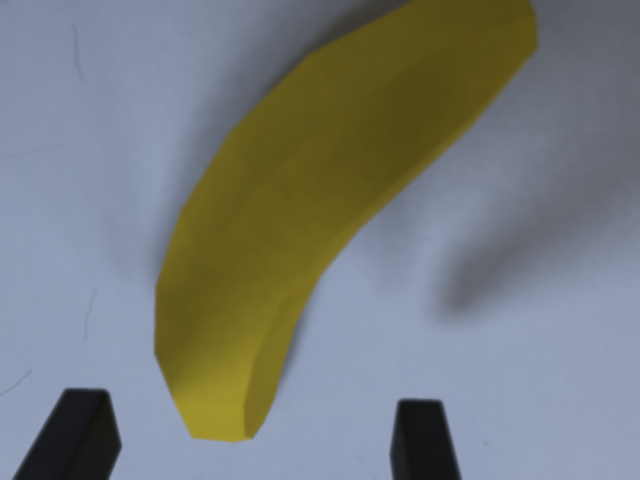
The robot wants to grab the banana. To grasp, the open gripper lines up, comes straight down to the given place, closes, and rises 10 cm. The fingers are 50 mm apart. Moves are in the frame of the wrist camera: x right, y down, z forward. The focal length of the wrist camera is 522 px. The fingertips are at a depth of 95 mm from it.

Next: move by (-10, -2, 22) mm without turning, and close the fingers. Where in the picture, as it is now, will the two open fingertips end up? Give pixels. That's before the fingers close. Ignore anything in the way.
(109, 374) and (332, 381)

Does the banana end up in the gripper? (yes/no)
yes
